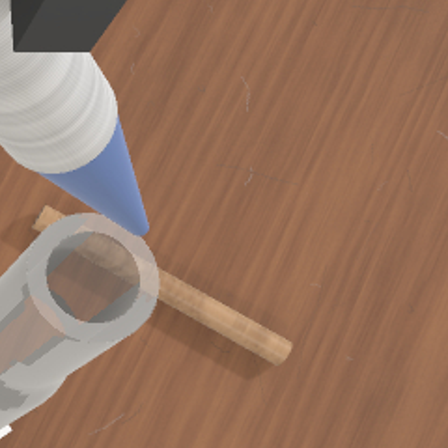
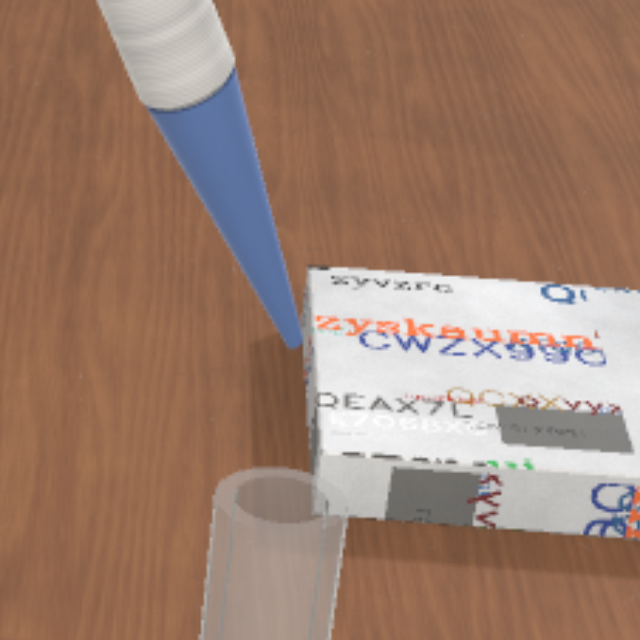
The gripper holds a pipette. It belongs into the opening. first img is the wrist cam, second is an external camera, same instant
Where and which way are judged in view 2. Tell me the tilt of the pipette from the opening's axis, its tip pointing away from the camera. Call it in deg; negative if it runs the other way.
+14.0
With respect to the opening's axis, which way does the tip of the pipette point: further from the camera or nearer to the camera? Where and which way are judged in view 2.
Further
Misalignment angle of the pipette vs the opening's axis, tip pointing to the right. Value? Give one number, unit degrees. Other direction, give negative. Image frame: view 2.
+23.7
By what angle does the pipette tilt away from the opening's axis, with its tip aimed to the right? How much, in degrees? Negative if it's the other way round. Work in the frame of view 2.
+23.7
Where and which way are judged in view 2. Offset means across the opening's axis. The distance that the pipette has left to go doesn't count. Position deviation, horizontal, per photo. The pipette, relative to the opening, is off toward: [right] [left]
Left
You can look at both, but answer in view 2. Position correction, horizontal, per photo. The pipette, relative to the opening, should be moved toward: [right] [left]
Right
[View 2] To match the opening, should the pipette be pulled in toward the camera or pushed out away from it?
Pulled in
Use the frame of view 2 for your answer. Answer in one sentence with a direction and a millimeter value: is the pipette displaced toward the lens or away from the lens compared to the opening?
It is displaced 0.9 mm away from the lens.
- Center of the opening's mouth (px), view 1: (92, 277)
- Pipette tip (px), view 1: (139, 227)
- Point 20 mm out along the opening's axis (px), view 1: (135, 241)
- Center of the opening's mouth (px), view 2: (281, 499)
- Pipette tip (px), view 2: (295, 342)
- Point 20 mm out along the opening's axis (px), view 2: (298, 362)
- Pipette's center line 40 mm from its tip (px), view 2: (187, 79)
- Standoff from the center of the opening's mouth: 22.3 mm
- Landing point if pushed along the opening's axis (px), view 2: (276, 495)
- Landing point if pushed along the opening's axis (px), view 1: (92, 268)
